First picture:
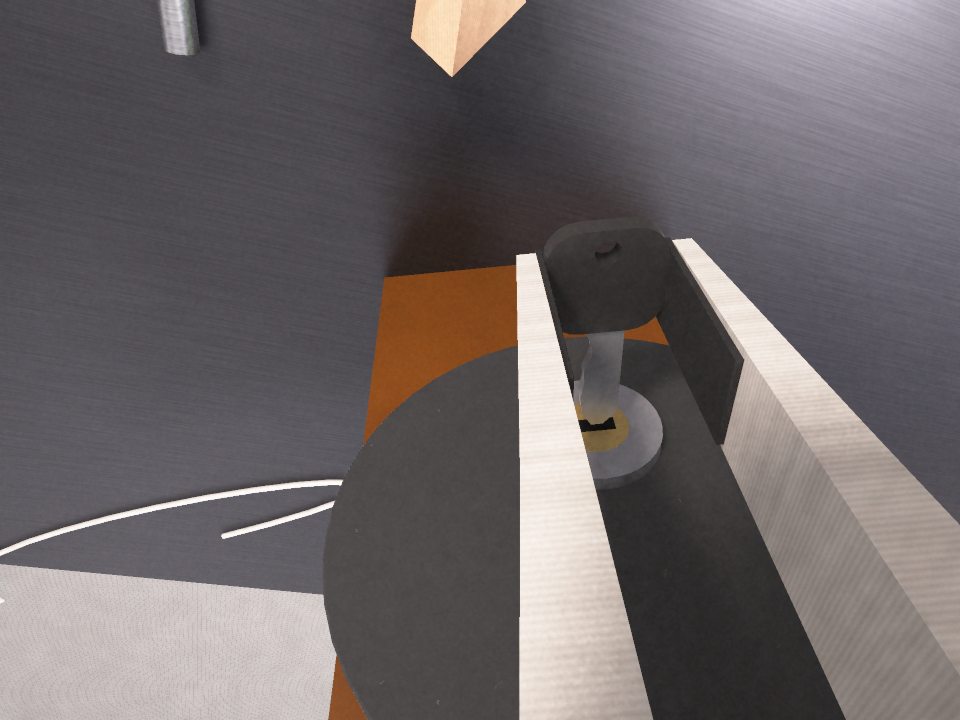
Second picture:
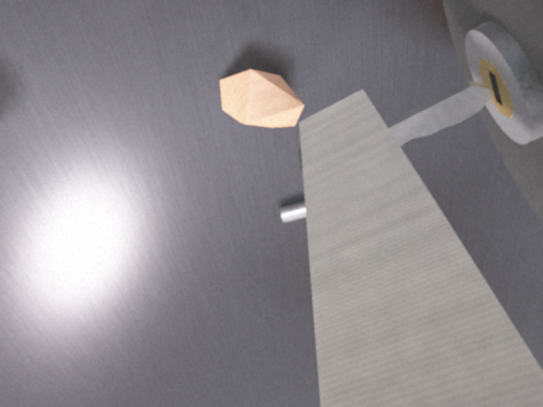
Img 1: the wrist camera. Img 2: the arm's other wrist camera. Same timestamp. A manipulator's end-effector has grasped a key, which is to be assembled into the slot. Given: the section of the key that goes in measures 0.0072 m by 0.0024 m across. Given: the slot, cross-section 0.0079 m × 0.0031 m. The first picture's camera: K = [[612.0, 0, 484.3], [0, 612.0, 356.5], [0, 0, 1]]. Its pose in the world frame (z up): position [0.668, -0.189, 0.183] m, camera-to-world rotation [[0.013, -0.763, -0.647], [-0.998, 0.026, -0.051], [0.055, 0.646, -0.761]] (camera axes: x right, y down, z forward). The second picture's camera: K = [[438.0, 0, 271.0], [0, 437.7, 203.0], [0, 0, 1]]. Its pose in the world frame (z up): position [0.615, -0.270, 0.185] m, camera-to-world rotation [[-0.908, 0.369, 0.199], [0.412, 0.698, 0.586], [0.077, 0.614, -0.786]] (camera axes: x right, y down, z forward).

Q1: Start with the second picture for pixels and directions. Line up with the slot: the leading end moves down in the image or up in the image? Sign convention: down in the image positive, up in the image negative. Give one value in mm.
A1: +0.3
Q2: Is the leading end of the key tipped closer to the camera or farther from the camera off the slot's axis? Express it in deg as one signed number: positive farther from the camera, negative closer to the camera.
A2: 0
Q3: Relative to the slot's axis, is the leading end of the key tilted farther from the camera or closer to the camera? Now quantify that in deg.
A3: 0°
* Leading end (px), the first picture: (595, 419)
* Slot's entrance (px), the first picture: (593, 425)
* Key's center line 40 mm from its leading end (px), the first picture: (607, 231)
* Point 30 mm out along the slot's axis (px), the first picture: (600, 295)
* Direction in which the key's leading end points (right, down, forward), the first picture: [0.07, 0.75, 0.65]
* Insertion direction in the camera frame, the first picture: [0.08, 0.76, 0.65]
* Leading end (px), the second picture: (488, 90)
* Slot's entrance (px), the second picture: (495, 88)
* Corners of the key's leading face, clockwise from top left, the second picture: (484, 83), (490, 88), (492, 97), (486, 92)
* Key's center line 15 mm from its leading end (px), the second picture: (418, 125)
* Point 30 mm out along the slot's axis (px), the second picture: (360, 156)
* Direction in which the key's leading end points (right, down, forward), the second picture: [0.87, -0.43, -0.25]
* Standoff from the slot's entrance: 1.4 mm
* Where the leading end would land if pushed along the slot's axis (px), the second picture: (495, 87)
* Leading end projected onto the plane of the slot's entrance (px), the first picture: (595, 424)
